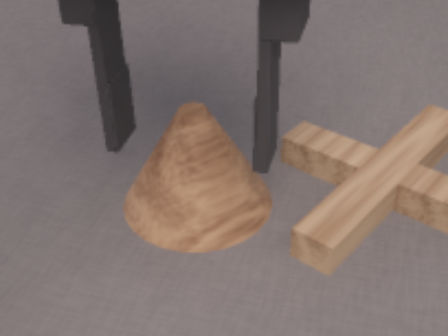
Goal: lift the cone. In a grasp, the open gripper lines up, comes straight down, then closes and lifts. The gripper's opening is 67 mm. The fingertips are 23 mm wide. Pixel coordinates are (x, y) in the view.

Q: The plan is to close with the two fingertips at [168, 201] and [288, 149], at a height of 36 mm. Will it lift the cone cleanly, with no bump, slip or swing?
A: No.
